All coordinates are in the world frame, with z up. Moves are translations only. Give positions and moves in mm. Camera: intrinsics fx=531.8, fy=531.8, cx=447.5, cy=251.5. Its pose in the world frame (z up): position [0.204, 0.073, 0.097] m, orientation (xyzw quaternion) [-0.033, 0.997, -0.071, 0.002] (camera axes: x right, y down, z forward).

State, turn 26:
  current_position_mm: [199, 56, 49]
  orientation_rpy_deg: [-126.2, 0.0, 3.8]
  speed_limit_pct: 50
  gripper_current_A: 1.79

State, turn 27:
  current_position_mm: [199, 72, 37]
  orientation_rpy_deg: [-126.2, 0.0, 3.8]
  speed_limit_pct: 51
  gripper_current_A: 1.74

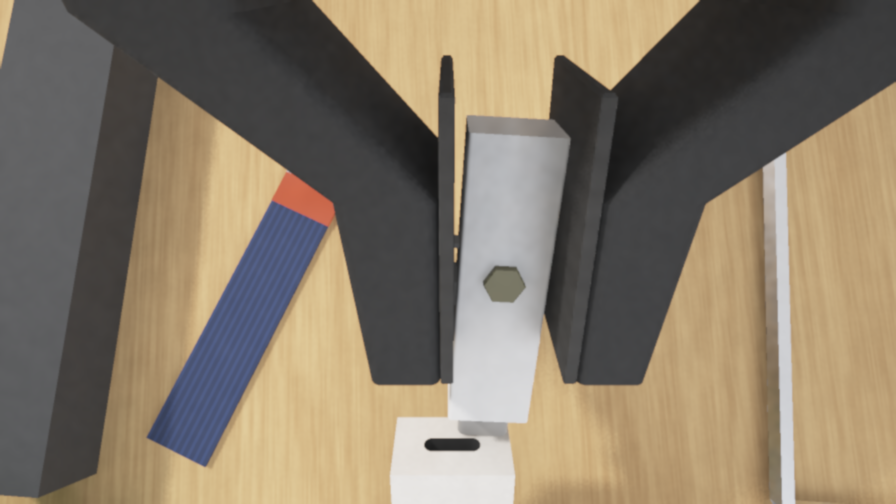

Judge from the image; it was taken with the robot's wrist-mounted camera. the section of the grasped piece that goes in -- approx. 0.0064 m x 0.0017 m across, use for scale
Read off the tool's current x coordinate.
199 mm
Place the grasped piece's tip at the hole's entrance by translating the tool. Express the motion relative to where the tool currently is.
[4, 2, 2]
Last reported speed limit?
51%
